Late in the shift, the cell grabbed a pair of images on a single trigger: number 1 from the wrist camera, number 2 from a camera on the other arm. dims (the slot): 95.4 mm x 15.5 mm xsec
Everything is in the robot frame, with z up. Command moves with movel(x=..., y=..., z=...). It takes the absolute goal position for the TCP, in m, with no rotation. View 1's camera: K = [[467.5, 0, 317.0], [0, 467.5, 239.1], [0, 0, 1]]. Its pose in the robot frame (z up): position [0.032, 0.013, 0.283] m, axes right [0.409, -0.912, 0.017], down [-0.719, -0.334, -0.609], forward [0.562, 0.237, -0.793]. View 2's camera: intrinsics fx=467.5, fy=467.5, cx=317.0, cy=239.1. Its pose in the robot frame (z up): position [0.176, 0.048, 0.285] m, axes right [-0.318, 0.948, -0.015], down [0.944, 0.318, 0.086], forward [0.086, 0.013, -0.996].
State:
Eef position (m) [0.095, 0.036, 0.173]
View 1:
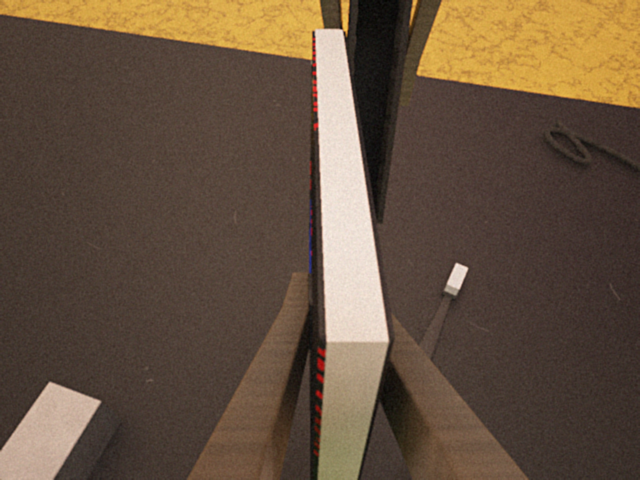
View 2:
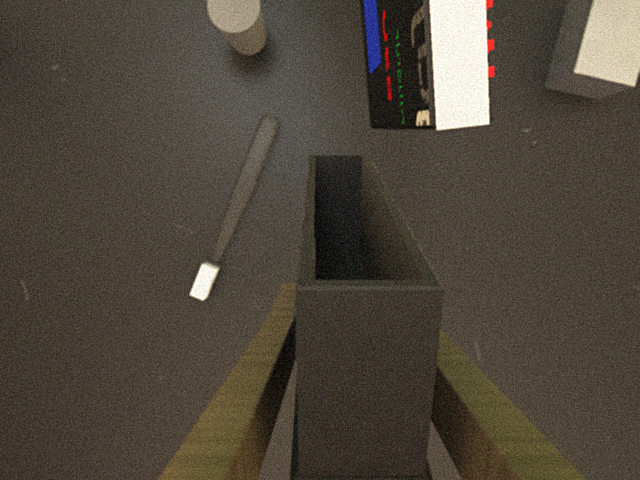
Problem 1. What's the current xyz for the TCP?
[0.095, 0.036, 0.173]
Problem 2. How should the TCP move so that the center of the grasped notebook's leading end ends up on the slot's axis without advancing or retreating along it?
movel(x=0.103, y=0.022, z=0.185)
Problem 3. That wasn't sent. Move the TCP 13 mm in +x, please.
movel(x=0.108, y=0.036, z=0.173)
